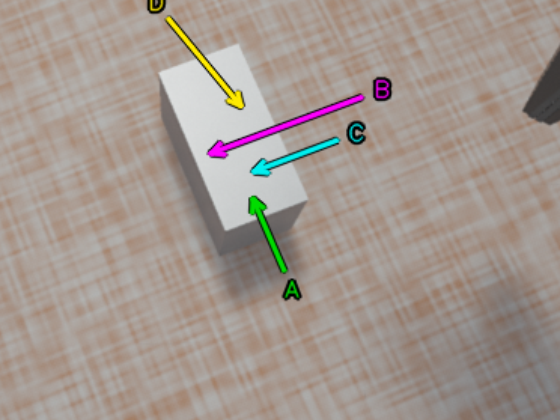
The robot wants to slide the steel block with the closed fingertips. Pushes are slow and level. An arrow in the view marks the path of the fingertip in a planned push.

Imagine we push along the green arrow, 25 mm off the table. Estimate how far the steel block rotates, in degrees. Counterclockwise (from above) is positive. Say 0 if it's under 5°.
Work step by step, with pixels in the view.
The push goes from (284, 270) to (253, 199).
In the view, it goes mostly up.
The center of mass is at (228, 154). Projected to the push's height, it's at (230, 145).
The push's line passes through the center of mass.
Pushing up, through the center of mass, slides it with almost no turn.
Answer: 0
